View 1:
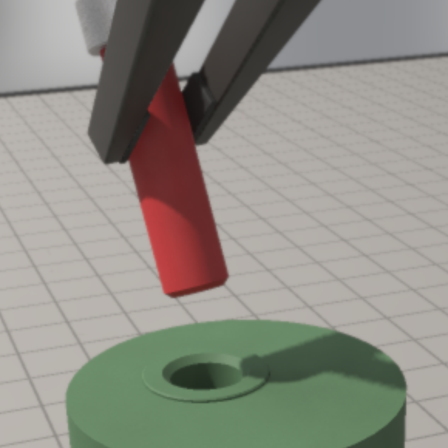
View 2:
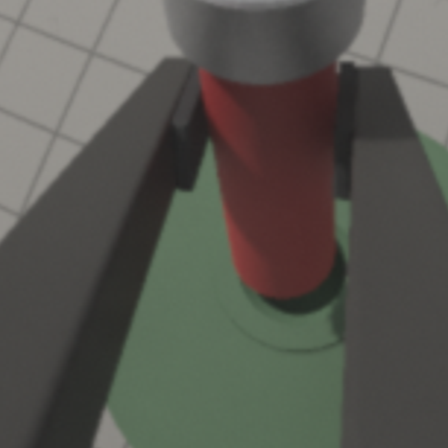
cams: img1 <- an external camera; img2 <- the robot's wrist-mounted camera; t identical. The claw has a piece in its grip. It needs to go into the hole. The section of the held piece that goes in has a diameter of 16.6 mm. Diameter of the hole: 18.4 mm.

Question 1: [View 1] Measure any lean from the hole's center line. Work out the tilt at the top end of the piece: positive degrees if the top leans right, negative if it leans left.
-11.8°
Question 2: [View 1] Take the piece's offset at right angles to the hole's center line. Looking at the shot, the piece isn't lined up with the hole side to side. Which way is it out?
Left
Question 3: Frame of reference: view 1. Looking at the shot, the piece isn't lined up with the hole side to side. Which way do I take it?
Right
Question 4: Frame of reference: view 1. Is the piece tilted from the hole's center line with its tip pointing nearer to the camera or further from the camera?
nearer
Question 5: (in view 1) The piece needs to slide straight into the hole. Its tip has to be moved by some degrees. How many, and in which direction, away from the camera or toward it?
18.6 degrees, away from the camera.
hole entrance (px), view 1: x=206, y=370
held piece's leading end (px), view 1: x=198, y=291
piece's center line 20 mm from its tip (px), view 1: x=177, y=211
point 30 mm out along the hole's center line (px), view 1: x=200, y=258
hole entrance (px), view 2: x=297, y=266
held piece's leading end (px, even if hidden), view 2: x=283, y=256
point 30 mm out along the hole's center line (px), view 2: x=287, y=253
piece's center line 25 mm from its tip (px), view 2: x=277, y=177
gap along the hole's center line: 21.7 mm
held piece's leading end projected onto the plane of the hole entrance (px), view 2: x=291, y=266
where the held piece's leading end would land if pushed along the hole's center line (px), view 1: x=202, y=371
